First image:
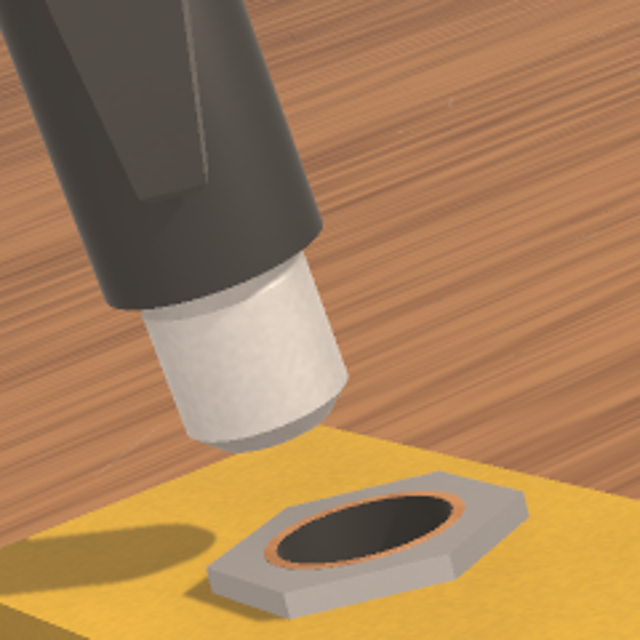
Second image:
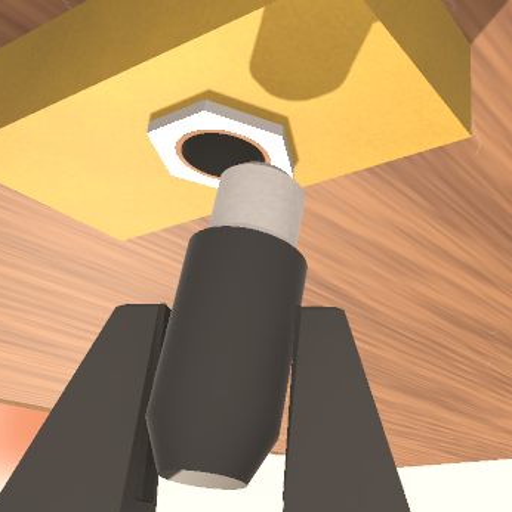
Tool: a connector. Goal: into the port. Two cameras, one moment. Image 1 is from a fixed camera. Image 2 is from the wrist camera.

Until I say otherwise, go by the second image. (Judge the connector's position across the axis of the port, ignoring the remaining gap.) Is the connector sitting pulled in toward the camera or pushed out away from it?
Pulled in toward the camera, 7.1 mm.
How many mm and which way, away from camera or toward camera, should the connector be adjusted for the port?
7.1 mm away from the camera.
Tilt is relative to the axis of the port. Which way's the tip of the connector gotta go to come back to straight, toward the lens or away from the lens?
Toward
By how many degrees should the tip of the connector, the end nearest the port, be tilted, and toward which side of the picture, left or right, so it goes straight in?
6° to the left
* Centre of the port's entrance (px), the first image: [364, 529]
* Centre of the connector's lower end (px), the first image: [275, 425]
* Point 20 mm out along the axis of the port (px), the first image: [299, 275]
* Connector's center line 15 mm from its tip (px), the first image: [209, 247]
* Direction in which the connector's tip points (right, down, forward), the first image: [0.31, 0.90, 0.31]
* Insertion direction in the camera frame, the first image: [0.23, 0.94, 0.24]
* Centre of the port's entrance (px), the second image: [223, 156]
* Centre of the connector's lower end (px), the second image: [264, 180]
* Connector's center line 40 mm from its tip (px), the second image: [213, 427]
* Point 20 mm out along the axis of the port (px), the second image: [211, 268]
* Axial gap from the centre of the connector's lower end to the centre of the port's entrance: 7.2 mm
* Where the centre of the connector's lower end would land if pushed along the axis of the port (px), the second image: [268, 140]
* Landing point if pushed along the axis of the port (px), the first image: [298, 513]
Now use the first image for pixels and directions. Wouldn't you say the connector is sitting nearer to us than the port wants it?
No
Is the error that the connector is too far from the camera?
Yes
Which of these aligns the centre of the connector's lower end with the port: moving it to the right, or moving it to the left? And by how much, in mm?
Right, 4.5 mm
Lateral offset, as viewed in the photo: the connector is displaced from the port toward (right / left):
Left
